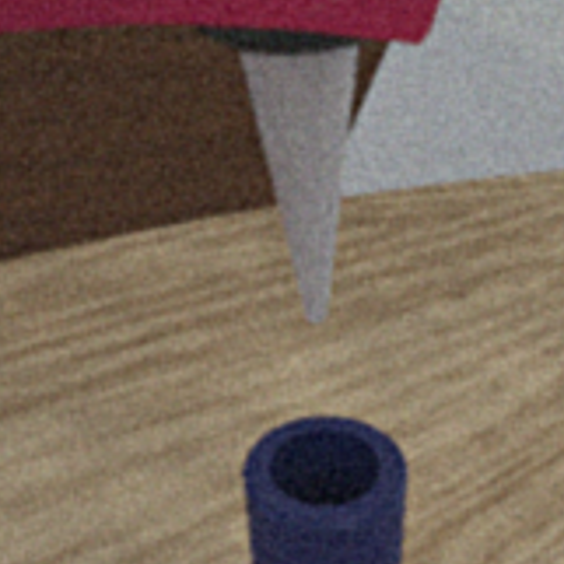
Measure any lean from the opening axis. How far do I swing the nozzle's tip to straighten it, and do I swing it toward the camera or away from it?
1.8°, toward the camera
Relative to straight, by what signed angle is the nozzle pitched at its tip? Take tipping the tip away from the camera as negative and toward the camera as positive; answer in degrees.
-1.8°
